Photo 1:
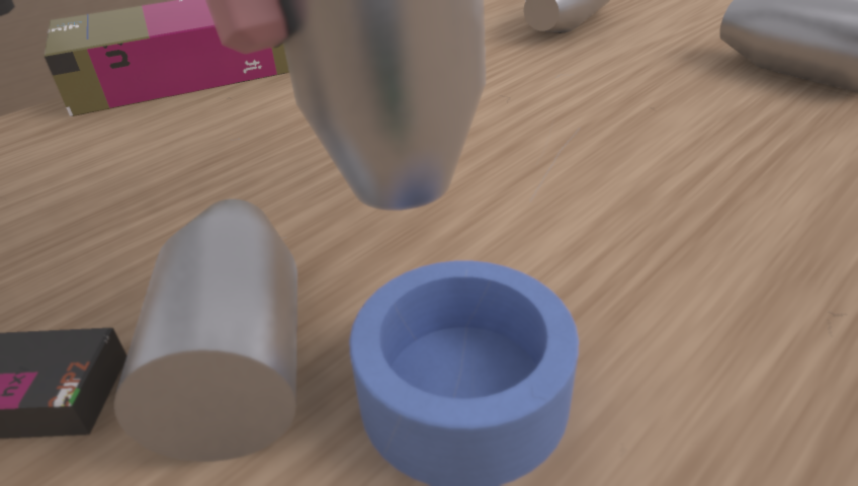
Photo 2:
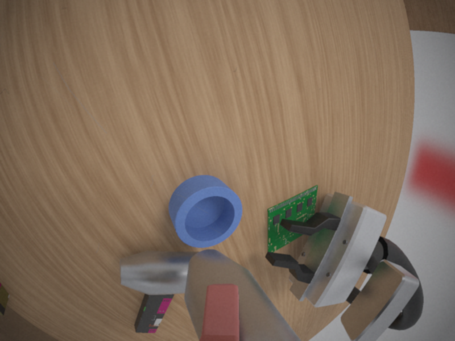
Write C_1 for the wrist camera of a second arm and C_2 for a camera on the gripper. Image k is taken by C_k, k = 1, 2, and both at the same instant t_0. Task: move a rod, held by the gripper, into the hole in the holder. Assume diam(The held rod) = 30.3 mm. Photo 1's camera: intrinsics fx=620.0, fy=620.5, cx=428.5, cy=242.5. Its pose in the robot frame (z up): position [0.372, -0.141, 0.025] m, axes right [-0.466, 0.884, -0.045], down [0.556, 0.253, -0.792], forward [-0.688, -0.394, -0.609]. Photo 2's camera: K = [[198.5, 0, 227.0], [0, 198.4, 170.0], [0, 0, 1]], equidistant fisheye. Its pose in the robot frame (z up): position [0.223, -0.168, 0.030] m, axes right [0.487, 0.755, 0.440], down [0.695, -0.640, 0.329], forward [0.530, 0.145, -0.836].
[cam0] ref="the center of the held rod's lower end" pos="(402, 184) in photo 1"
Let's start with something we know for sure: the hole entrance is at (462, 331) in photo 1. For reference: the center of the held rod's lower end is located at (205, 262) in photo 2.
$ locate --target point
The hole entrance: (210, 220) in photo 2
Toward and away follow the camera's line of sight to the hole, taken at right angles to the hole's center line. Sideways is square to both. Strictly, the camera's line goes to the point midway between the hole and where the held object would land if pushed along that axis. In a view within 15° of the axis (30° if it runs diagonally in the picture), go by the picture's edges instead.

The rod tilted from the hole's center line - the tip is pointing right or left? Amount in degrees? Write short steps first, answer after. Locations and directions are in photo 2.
Tip at (205, 262)
30 mm back along its center line: (231, 313)
If it were straight, that would be at (235, 311)
The difference has a component of 4.1 px left
At about 2.58 px/mm, that's 4.1 / 2.58 = 1.6 mm
Its tail end leans asin(1.6 / 30) = 3° that way, so its tip points right
So: 3° right
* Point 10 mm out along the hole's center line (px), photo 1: (462, 291)
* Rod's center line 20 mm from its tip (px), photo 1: (389, 73)
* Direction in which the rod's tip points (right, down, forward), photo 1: [0.08, 0.82, 0.57]
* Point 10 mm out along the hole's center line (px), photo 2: (217, 229)
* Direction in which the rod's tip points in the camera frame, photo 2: [-0.39, -0.34, 0.85]
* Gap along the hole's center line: 26.7 mm
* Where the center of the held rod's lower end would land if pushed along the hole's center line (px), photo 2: (189, 230)
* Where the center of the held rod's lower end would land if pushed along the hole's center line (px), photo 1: (411, 296)
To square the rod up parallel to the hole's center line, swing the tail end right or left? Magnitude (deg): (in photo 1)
2° right
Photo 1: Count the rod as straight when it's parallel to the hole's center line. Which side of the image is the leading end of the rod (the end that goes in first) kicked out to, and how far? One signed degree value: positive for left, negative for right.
-2°
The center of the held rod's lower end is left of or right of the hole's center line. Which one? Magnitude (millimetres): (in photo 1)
9.6 mm left
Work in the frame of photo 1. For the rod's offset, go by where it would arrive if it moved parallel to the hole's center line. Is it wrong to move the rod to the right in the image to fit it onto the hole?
No
